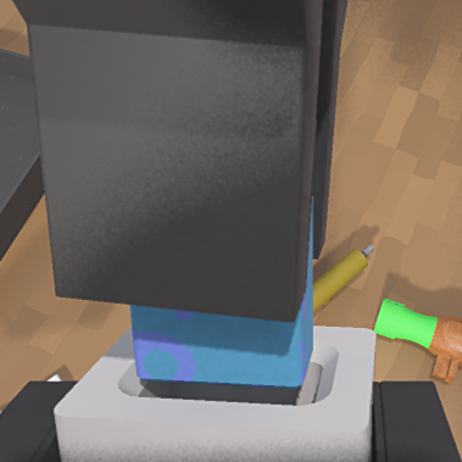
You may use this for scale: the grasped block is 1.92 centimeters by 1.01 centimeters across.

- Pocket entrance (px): (233, 366)
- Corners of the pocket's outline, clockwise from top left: (166, 340), (324, 348), (312, 396), (131, 386)
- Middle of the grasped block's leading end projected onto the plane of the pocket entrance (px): (228, 367)
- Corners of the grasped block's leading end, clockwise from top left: (168, 345), (307, 352), (296, 389), (142, 380)

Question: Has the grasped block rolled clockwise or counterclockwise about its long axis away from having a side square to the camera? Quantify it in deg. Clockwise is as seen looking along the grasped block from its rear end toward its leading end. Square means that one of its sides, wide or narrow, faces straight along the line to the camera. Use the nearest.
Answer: 16 deg clockwise

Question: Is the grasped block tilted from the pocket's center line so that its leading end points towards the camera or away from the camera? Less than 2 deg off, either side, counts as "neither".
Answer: neither

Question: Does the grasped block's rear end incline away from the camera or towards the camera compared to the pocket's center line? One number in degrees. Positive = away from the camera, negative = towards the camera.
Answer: 0

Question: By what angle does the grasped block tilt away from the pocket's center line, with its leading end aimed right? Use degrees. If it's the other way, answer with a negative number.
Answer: 0
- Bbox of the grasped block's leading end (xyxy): [142, 345, 307, 389]
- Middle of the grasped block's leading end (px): (228, 366)
